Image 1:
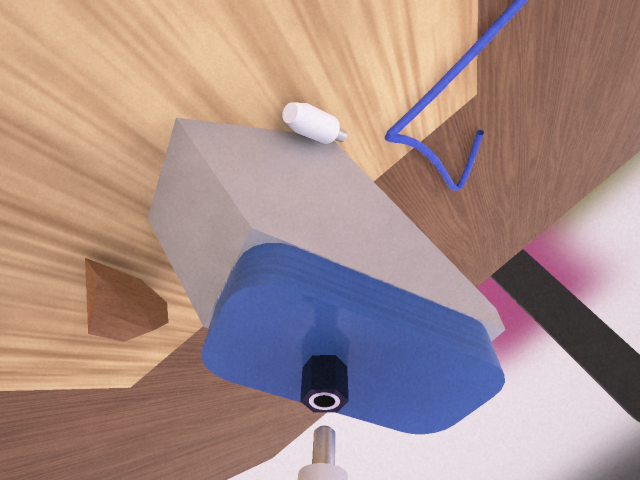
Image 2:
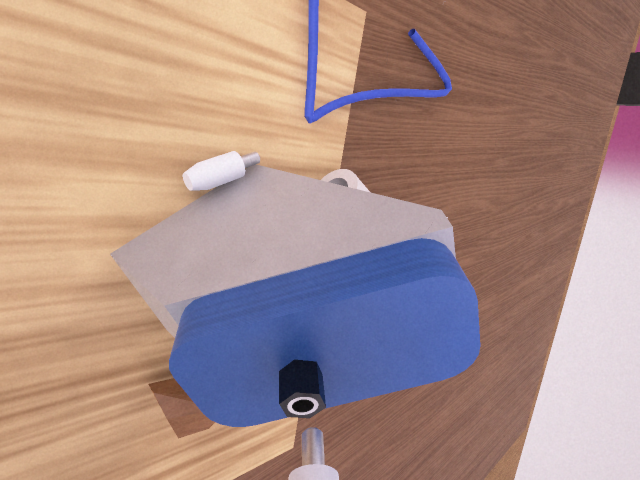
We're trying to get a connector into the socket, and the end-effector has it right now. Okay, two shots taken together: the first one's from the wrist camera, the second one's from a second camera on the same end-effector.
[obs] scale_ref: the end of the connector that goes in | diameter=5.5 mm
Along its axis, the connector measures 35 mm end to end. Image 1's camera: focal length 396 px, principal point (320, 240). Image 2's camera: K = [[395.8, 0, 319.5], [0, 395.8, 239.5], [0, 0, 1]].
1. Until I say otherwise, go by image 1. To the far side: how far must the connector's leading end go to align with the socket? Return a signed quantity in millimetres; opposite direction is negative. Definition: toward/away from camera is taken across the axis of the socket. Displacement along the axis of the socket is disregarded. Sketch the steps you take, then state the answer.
Image 1: tip at (324, 429), socket at (324, 401)
Image 2: tip at (312, 431), socket at (302, 405)
Let g be the gap along the axis, d the offset away from image 1's camera, and s the offset to the right in image 1
s ≈ 0.2 mm
In image 1 it looks 6.7 mm out along the axis: 0.86 g + 0.51 d = 6.7
In image 2 it looks 2.0 mm across the axis (right is positive): 0.66 d + 0.75 s = 2.0
Solving: g = 6.1 mm, d = 2.8 mm
Answer: -2.8

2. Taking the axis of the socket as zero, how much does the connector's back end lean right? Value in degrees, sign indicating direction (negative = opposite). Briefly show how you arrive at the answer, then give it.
Tip at (324, 429)
10 mm back along its center line: (323, 471)
If it were straight, that would be at (324, 471)
The difference has a component of 0.9 px left
At about 4.27 px/mm, that's 0.9 / 4.27 = 0.2 mm
Its back end leans asin(0.2 / 10) = 1° that way, so its tip points right
Answer: -1
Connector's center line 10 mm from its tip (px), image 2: (313, 472)
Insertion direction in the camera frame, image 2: [-0.09, -0.57, 0.82]
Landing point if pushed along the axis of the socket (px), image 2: (310, 409)
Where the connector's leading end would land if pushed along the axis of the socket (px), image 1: (325, 407)
